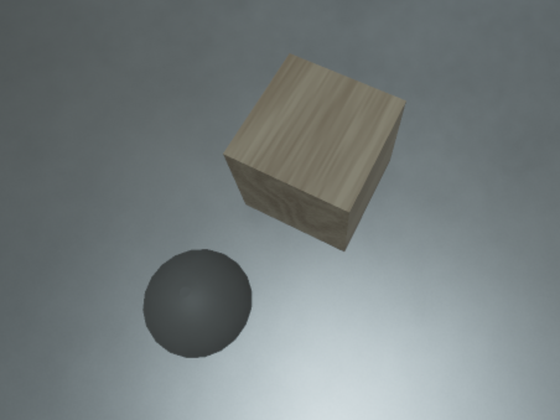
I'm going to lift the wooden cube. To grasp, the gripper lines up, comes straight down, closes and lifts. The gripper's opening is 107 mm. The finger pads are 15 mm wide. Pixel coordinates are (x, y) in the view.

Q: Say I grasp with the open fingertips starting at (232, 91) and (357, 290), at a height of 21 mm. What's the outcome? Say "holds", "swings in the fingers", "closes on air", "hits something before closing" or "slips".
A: holds
